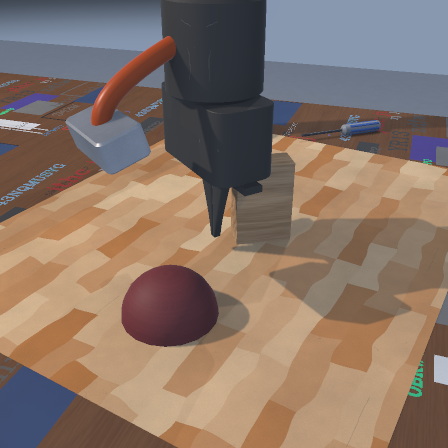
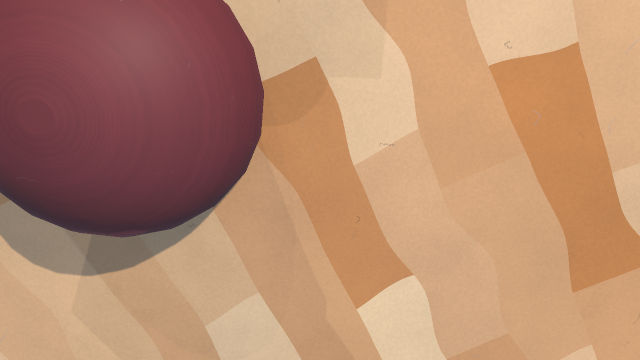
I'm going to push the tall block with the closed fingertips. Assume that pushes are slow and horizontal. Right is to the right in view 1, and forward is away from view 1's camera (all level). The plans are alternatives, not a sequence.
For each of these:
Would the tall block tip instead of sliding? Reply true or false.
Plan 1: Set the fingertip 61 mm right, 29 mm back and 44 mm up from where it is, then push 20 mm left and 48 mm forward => true
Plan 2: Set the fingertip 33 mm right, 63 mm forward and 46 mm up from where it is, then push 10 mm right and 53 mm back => true
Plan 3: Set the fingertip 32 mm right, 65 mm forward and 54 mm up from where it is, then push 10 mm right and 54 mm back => true
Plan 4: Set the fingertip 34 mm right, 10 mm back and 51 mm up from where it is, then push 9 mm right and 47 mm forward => true
